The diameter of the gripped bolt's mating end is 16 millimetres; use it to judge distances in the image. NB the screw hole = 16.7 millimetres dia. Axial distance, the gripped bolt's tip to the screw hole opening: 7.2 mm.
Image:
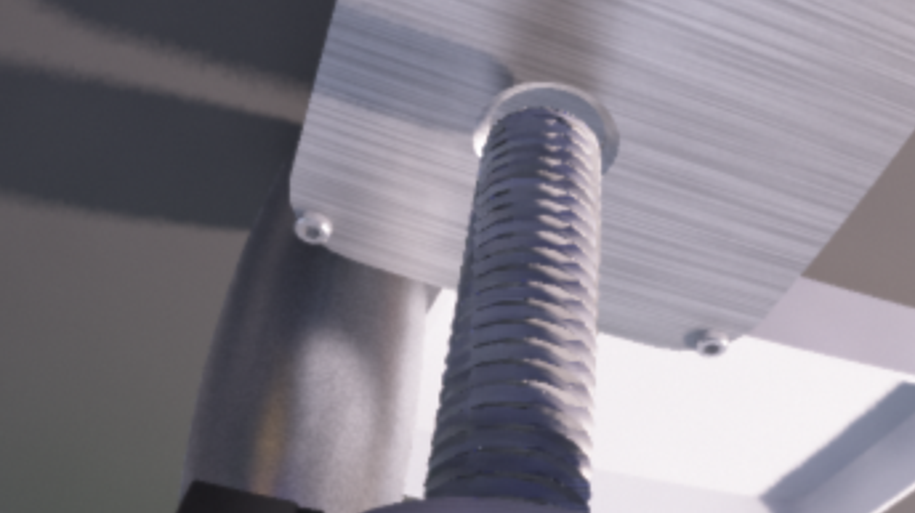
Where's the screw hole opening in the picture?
x=546, y=140
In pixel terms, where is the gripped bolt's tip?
x=541, y=152
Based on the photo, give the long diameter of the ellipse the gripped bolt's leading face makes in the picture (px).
109
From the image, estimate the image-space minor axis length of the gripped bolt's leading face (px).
85
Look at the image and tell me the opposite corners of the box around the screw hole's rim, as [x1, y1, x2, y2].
[487, 94, 605, 183]
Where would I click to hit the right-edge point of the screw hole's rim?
x=604, y=146
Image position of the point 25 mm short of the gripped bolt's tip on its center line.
x=528, y=289
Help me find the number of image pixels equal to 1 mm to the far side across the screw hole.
5.4
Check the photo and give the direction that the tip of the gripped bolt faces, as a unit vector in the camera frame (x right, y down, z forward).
[0.10, -0.54, 0.84]
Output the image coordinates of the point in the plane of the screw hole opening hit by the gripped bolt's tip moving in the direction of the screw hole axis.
x=545, y=118
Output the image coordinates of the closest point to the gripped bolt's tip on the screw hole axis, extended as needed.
x=542, y=175
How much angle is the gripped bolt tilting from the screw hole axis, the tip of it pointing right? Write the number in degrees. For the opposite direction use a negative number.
0
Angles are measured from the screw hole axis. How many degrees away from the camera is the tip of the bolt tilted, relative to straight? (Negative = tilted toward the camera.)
3°
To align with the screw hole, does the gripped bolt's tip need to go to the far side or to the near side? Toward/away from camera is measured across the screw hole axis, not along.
far side
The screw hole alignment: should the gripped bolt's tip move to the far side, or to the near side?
far side
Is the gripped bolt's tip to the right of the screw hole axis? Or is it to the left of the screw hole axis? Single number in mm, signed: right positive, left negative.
-0.5
